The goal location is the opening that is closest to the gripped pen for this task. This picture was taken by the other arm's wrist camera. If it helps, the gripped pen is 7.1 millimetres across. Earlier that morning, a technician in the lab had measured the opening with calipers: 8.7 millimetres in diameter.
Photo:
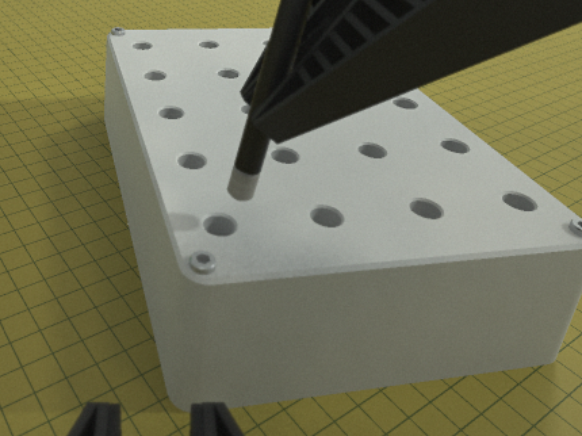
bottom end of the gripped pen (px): [239, 195]
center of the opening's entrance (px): [219, 223]
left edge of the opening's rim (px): [203, 221]
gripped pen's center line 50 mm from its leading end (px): [291, 18]
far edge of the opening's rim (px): [220, 214]
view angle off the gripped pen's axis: 58°
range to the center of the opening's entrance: 17.6 cm
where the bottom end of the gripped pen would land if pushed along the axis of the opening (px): [235, 224]
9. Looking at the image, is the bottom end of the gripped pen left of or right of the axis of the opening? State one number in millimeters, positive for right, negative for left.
4.3
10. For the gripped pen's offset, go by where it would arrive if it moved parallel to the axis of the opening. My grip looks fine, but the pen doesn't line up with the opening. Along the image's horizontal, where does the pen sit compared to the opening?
To the right of it.
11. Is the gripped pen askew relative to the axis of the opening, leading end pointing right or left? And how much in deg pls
left, 8°
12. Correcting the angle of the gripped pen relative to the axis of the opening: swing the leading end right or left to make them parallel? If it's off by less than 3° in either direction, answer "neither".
right
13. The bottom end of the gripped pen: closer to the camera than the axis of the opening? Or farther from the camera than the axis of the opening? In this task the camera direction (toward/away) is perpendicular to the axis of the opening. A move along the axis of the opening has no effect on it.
farther
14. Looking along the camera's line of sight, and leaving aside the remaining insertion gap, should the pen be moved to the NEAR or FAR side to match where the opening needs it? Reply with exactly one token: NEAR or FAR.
NEAR
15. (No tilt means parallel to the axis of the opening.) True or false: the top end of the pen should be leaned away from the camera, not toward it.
False
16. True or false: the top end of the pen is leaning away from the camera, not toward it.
True
